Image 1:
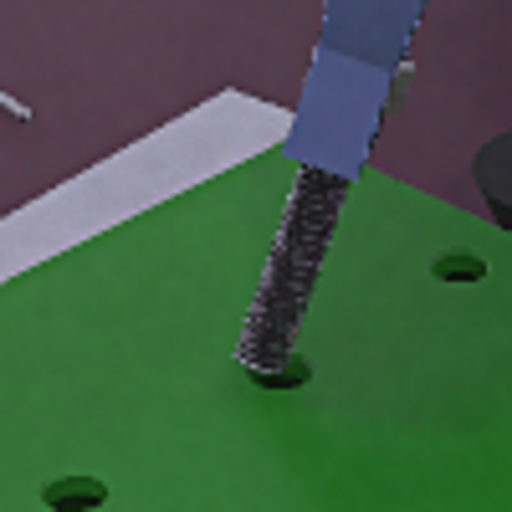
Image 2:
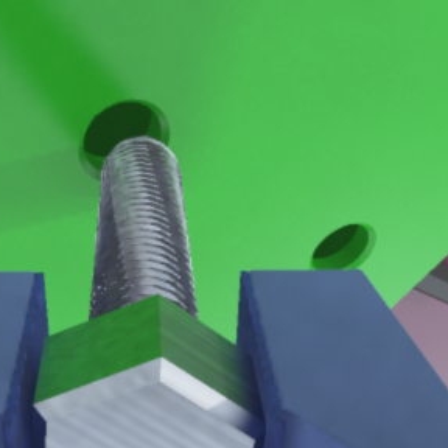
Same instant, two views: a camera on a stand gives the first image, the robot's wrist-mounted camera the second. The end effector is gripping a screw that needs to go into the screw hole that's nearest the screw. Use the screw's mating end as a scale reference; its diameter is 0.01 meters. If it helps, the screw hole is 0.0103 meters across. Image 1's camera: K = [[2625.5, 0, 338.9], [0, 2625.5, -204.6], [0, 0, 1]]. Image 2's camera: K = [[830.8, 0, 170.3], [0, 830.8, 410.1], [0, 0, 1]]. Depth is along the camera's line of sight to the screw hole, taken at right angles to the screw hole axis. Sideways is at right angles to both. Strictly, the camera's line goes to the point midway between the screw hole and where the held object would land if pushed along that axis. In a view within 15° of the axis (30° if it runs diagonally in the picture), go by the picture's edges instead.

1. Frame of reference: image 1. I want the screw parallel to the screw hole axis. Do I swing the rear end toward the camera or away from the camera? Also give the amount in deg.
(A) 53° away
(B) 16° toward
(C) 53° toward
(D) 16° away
B
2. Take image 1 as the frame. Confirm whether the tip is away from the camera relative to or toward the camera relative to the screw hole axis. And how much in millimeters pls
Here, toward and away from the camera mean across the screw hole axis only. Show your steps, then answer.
Image 1: tip at (259, 363), screw hole at (280, 370)
Image 2: tip at (141, 174), screw hole at (124, 143)
Let g be the gap along the axis, d the offset away from image 1's camera, and s the offset to the right in image 1
s ≈ -3.7 mm
In image 1 it looks 1.2 mm out along the axis: 0.83 g + 0.55 d = 1.2
In image 2 it looks 0.0 mm across the axis (right is positive): -0.97 d + 0.25 s = 0.0
Solving: g = 2.1 mm, d = -1.0 mm
So: Toward, 1.0 mm
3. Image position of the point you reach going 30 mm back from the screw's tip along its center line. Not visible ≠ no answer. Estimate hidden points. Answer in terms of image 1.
(314, 204)
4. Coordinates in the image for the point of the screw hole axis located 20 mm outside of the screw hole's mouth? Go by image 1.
(276, 271)
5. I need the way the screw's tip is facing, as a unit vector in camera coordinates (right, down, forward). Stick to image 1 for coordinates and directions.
[-0.33, 0.94, 0.07]
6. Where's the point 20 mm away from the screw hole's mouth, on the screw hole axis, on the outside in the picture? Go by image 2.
(183, 248)
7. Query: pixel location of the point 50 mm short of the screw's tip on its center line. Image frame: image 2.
(144, 398)
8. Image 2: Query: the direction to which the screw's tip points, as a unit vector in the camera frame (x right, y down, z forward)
[-0.03, -0.58, 0.82]
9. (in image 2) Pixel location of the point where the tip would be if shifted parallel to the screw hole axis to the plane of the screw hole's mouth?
(136, 164)
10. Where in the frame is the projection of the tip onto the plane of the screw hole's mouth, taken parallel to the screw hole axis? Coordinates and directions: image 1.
(259, 374)
